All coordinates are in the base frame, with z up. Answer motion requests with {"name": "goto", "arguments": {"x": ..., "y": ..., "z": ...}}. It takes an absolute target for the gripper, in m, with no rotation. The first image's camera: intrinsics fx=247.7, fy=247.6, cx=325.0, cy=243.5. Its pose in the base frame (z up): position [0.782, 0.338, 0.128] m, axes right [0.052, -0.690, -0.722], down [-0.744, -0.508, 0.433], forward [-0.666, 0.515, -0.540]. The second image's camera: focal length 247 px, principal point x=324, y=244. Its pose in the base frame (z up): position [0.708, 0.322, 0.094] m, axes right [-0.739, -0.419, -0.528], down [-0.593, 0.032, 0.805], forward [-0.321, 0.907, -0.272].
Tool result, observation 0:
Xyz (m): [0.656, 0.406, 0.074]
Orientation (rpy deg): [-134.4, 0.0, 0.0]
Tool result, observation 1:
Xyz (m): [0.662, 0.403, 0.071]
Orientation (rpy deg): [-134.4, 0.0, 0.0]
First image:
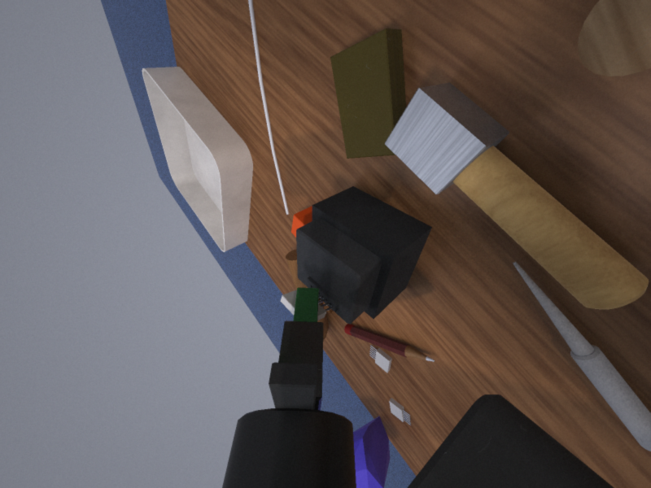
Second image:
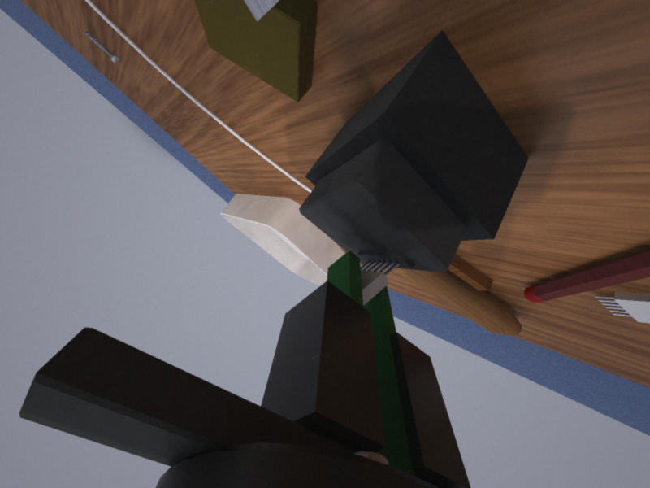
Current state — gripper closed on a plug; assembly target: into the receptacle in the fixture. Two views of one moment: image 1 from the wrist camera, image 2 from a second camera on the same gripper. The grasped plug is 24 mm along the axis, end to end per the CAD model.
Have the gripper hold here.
{"name": "goto", "arguments": {"x": 0.662, "y": 0.403, "z": 0.071}}
